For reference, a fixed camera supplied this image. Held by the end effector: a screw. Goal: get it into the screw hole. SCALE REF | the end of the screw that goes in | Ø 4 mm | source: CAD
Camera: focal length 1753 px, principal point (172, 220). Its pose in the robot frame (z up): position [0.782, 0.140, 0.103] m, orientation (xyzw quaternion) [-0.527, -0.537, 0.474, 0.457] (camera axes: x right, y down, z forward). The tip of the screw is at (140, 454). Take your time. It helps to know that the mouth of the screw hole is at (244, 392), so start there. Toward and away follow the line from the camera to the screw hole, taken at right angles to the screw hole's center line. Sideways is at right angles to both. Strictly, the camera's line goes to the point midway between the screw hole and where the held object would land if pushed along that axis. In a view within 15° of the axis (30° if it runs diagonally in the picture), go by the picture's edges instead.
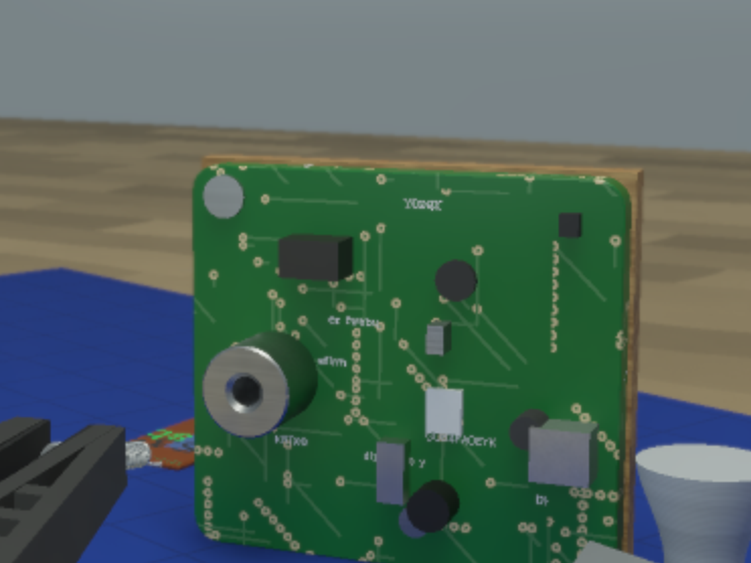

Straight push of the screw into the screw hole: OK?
No. Tilt the screw's back end 11° down in the image, pivoting on its tip. Move the screw 0.5 mm up in the image and 0.5 mm farther from the camera. Then slide it straight in.
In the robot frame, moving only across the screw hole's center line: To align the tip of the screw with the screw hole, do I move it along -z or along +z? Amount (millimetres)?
0.2 mm +z
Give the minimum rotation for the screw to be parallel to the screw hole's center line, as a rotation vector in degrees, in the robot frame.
[4, 9, 5]
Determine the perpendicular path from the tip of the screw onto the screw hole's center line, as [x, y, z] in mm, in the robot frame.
[-0.3, -0.7, 0.2]
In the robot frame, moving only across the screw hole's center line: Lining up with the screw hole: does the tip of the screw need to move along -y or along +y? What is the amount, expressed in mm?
0.7 mm -y
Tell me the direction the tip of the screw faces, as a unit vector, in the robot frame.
[-0.87, 0.46, -0.17]
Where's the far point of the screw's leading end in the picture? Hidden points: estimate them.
(130, 459)
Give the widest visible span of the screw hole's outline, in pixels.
31
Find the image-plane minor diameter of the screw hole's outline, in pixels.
27
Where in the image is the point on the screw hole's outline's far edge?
(232, 399)
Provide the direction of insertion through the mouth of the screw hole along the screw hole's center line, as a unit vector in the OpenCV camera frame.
[0.42, -0.12, 0.90]
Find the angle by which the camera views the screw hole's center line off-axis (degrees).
26
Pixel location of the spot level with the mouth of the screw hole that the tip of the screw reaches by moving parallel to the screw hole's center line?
(248, 394)
